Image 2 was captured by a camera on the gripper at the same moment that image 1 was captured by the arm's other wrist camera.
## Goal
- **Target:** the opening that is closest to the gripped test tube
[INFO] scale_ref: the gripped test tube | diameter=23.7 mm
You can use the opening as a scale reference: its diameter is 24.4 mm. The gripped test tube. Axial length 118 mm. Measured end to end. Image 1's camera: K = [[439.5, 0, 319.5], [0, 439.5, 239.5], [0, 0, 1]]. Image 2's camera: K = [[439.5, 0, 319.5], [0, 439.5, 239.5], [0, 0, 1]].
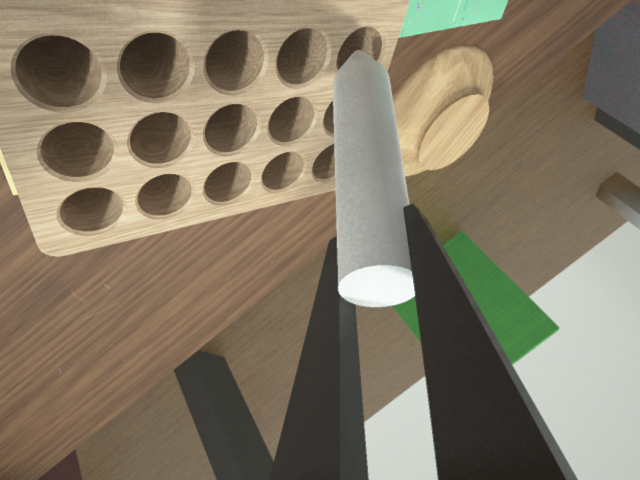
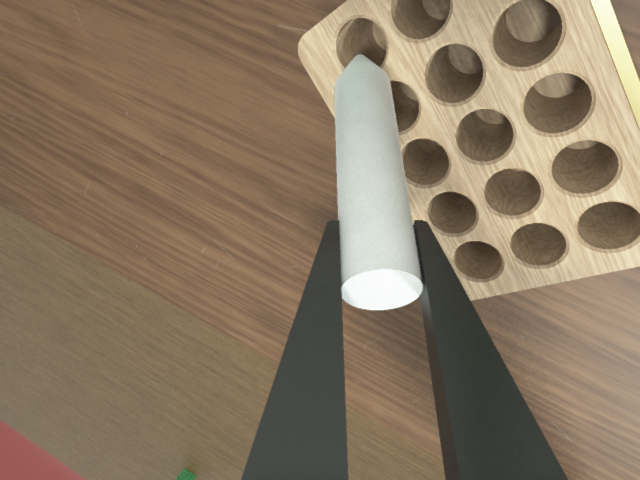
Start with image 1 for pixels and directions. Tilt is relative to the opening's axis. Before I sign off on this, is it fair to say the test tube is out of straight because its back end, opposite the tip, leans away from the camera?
No
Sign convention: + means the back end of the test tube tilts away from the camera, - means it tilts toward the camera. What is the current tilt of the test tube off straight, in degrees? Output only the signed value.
-22
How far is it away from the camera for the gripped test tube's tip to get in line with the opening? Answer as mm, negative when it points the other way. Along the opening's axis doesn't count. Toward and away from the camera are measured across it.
4
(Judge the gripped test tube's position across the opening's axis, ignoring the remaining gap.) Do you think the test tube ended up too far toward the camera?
Yes
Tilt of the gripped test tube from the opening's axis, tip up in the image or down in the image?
Up
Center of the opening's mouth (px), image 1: [361, 55]
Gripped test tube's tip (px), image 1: [358, 56]
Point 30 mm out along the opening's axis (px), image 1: [401, 88]
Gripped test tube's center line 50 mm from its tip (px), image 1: [365, 131]
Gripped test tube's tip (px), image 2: [359, 60]
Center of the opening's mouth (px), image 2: [359, 48]
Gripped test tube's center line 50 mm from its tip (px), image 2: [366, 135]
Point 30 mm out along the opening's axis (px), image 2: [333, 63]
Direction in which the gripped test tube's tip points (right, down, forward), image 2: [0.00, -0.81, 0.59]
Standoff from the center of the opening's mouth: 3 mm
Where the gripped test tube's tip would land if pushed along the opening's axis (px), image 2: [362, 58]
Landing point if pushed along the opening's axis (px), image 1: [354, 52]
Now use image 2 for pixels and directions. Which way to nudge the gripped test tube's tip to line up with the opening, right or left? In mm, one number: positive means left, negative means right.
1
